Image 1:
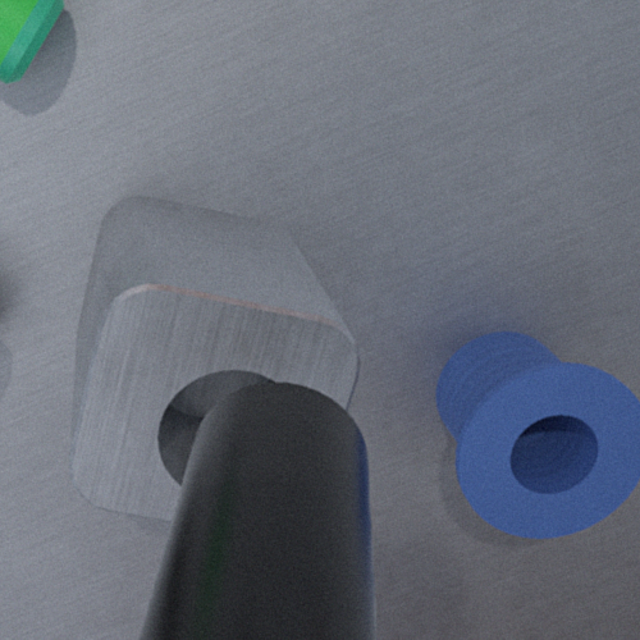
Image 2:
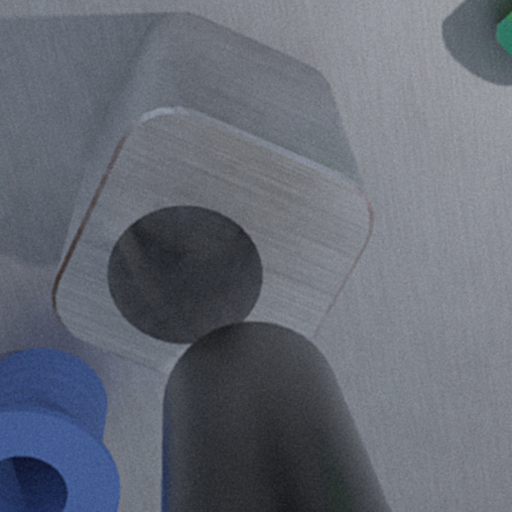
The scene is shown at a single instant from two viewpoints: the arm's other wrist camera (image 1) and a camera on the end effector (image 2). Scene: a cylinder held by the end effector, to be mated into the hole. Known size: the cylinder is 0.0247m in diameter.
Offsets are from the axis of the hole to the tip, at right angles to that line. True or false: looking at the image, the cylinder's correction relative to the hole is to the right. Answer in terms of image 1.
False
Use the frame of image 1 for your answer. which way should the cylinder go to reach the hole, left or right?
left
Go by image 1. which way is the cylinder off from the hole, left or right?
right
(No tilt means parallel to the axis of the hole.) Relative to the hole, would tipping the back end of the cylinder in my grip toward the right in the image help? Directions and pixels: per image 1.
Yes
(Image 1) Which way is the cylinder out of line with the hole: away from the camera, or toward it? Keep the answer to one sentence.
It is out of line toward the camera.
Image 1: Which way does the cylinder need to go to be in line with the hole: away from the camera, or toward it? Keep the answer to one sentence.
It needs to go away from the camera.
